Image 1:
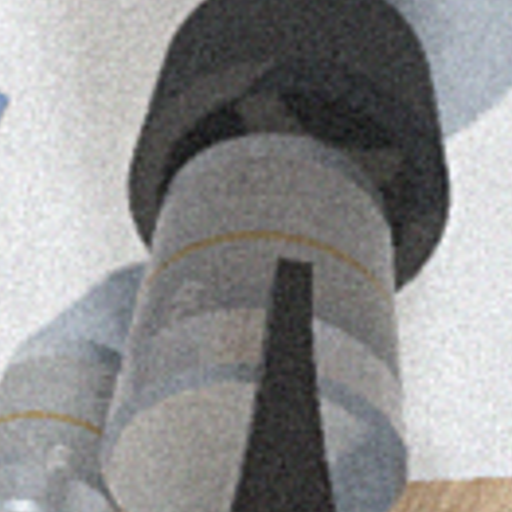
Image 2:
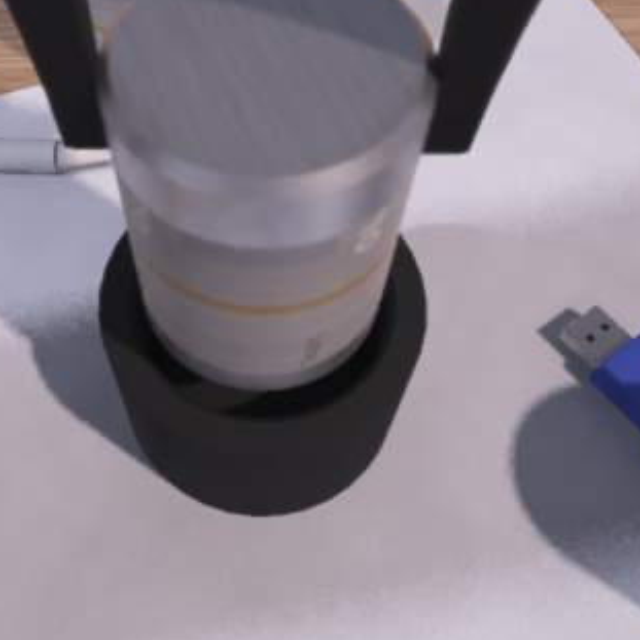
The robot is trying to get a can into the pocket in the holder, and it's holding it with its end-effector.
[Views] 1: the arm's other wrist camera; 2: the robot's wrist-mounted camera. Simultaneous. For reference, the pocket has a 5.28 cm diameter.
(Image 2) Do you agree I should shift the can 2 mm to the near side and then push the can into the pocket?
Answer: No. That move goes the wrong way. Shift the can 2 mm to the far side. Then push it straight in.
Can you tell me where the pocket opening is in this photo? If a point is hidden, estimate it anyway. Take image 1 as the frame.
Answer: (288, 205)
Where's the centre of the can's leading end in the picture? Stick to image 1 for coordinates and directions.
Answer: (274, 226)
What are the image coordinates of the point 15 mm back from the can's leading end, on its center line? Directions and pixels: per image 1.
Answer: (270, 273)
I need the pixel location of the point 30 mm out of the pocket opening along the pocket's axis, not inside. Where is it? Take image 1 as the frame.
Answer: (281, 300)
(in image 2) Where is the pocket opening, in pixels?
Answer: (260, 294)
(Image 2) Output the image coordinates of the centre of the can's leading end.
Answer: (259, 285)
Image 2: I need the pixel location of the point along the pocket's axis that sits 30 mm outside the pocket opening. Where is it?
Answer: (262, 213)
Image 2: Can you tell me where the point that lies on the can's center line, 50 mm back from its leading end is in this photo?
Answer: (263, 118)
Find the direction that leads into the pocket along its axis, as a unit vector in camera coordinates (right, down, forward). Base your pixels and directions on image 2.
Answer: [0.05, 0.54, 0.84]
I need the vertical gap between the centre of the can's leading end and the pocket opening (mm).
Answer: 8 mm
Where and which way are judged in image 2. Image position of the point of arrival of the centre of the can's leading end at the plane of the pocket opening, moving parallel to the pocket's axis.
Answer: (259, 305)
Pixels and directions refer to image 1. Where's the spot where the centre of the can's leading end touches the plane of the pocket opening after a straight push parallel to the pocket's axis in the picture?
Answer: (277, 202)
